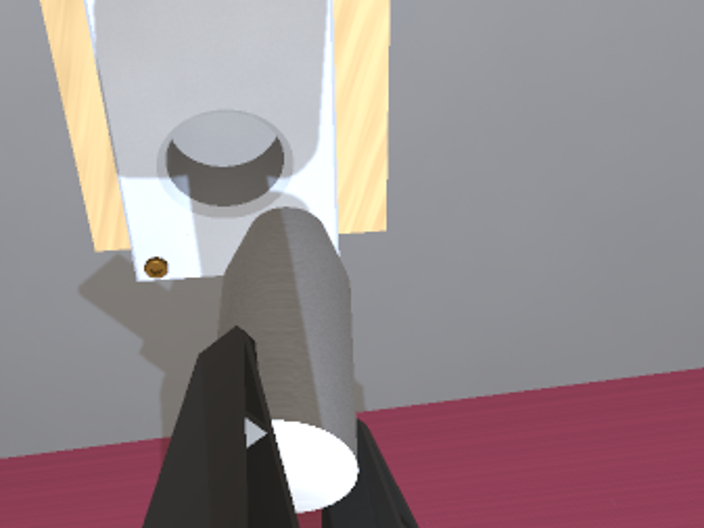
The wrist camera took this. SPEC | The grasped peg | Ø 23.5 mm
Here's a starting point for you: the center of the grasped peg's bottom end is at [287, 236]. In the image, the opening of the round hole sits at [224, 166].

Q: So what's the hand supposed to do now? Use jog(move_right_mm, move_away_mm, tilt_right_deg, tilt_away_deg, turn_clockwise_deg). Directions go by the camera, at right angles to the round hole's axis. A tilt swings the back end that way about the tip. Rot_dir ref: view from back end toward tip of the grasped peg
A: jog(-12.0, 5.0, 5, 0, 0)
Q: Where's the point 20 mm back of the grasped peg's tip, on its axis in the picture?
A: [285, 310]
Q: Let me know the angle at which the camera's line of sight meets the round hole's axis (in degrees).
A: 37 degrees
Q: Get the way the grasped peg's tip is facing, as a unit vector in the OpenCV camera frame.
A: [0.11, -0.63, 0.77]
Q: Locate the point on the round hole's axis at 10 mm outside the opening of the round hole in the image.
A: [225, 194]
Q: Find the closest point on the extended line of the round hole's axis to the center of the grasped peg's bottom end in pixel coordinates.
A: [227, 259]
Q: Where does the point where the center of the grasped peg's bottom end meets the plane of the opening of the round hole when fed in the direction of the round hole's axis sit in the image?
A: [278, 144]
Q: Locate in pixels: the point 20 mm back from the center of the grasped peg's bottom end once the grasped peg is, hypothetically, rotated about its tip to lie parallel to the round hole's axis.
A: [294, 310]
